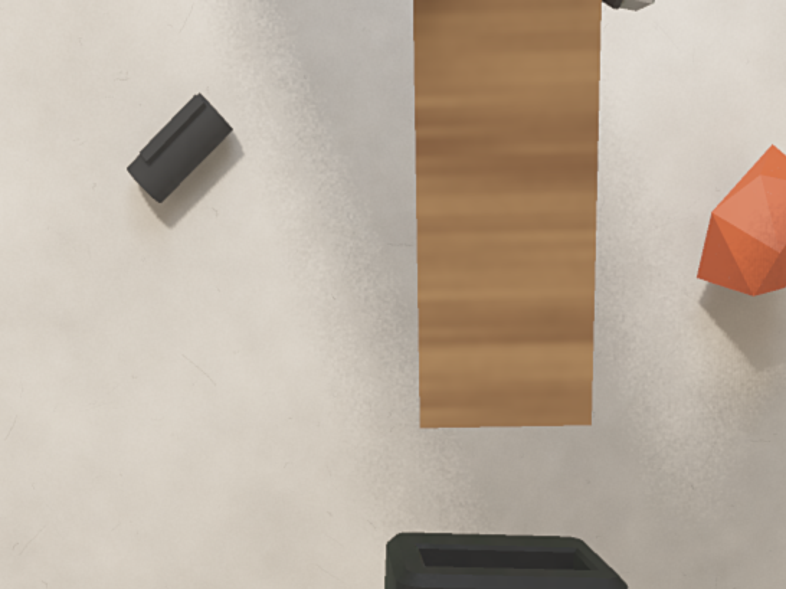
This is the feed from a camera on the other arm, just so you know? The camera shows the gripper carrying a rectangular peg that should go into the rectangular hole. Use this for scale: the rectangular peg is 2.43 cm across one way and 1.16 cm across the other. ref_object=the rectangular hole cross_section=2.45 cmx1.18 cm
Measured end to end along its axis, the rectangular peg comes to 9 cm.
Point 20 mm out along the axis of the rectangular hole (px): (513, 423)
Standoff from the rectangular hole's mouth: 19.9 mm
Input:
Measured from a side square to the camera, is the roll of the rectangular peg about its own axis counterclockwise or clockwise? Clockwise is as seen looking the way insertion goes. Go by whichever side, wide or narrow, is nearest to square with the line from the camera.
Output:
Counterclockwise
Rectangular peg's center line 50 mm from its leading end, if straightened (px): (527, 55)
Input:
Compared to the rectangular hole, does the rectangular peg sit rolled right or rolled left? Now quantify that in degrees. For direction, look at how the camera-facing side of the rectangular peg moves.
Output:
Left, 6°
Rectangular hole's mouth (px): (503, 556)
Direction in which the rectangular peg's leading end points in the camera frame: [0.02, 0.97, 0.23]
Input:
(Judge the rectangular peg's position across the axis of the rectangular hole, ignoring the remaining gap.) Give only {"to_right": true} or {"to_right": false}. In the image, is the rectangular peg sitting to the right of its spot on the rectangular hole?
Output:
{"to_right": false}
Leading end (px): (502, 421)
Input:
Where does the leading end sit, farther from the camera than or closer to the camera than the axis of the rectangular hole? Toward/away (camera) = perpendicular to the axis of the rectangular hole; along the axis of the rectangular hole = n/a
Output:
Farther
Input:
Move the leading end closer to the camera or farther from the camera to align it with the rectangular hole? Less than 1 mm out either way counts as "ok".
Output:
Closer
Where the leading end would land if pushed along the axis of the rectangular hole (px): (493, 552)
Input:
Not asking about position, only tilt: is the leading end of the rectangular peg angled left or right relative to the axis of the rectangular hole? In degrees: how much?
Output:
Right, 4°
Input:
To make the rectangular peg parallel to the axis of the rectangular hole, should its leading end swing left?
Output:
Yes
